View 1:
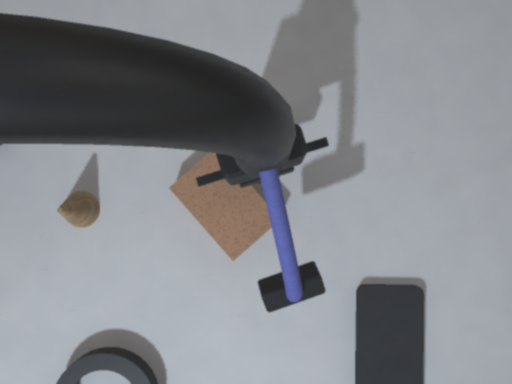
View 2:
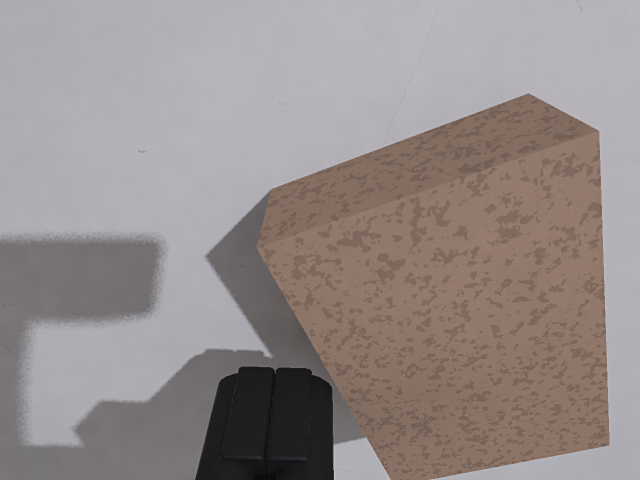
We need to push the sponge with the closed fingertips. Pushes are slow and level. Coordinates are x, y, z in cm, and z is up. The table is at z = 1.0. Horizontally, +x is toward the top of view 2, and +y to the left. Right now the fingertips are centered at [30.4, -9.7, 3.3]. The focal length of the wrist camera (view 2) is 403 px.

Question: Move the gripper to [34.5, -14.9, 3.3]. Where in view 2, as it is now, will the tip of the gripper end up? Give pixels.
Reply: [484, 288]

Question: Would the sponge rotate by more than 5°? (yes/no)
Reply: yes

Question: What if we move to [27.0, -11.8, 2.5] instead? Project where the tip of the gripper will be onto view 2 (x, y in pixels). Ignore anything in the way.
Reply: [344, 435]
